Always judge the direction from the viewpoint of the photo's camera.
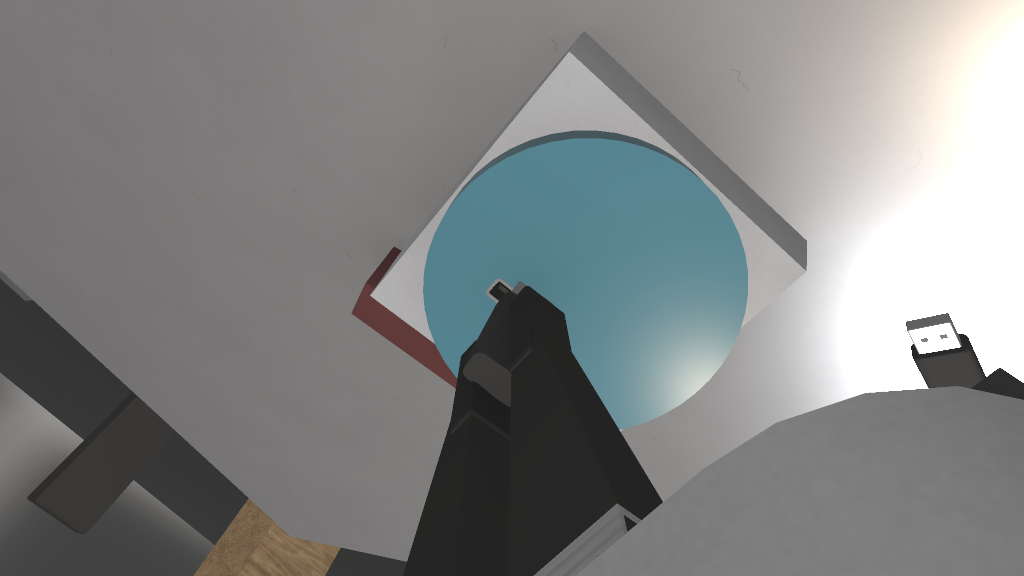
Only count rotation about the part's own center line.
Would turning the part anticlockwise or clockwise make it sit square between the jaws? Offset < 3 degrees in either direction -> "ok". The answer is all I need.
Clockwise
